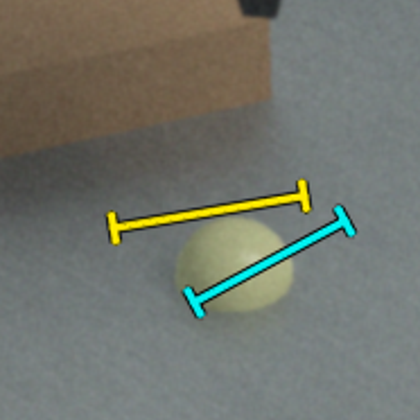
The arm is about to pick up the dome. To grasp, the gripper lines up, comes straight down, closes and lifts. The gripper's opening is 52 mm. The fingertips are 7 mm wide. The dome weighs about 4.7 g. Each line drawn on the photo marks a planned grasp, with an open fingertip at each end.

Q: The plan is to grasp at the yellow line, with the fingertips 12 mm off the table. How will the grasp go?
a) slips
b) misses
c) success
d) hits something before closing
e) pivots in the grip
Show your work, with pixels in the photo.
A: Open fingertips: (113, 228) and (304, 195)
Way in: clear.
Between the pads: nothing. They close 1 mm to the side of it.
Answer: b
